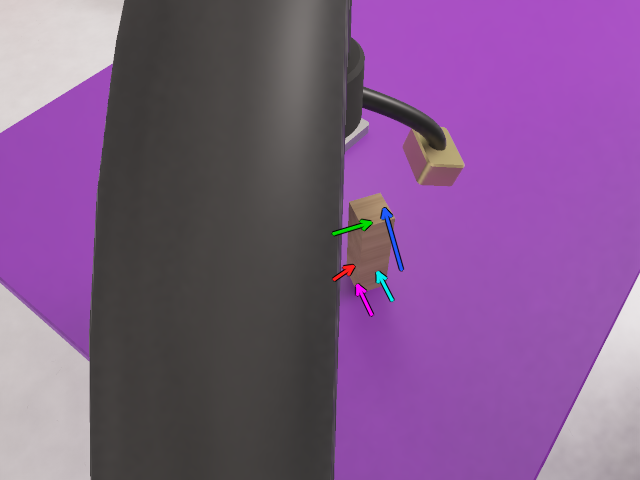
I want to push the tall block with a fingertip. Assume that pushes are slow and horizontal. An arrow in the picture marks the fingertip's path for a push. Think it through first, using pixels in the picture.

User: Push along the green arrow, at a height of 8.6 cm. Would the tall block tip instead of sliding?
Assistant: Center of mass: [368, 246]
Path: [333, 233] to [370, 222]
The push is 8.6 cm up, and the edge of the base is 1.4 cm past the center of mass.
Tipping takes table friction over about 0.2, and most tables have more.
Answer: Yes.
